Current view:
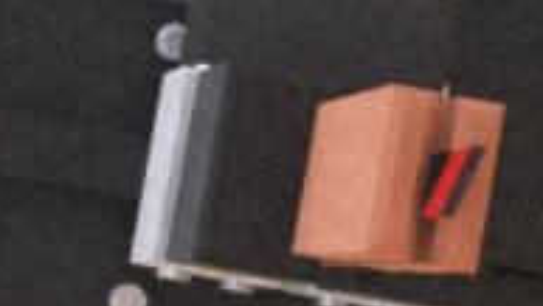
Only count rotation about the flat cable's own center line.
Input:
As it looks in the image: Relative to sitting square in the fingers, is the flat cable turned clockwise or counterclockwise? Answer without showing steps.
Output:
Clockwise
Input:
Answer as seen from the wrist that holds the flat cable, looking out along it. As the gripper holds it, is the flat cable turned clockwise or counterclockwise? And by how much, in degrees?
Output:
Counterclockwise, 15.4°
